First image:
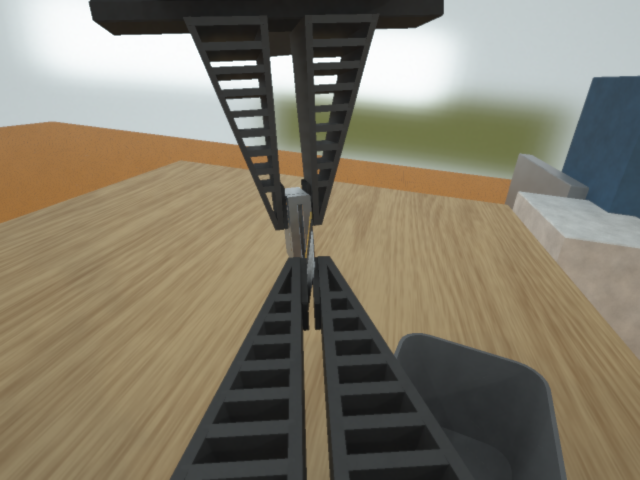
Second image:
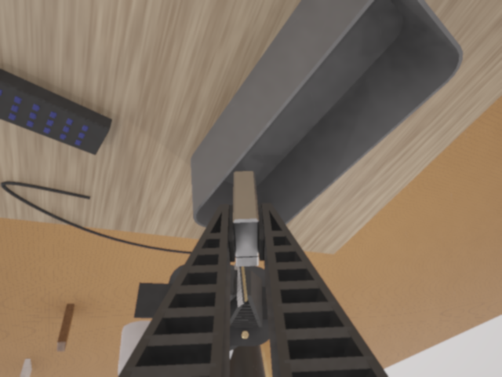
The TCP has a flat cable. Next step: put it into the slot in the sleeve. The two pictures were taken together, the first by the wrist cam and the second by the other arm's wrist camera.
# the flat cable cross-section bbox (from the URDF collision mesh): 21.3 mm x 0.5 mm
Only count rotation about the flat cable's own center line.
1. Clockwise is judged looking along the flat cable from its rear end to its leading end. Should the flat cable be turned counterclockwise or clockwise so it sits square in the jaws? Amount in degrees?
Counterclockwise, 7 degrees
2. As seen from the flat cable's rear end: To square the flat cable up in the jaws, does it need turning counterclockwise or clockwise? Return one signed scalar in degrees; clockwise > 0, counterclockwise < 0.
-7
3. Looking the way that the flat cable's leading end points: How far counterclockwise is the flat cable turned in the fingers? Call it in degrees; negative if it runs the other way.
-7
